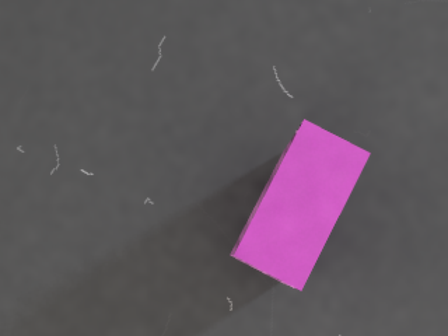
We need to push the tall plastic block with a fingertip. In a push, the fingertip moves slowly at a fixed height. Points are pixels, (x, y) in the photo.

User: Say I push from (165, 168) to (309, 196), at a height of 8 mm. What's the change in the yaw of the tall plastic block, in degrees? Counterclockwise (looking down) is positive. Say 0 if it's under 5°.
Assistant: -34
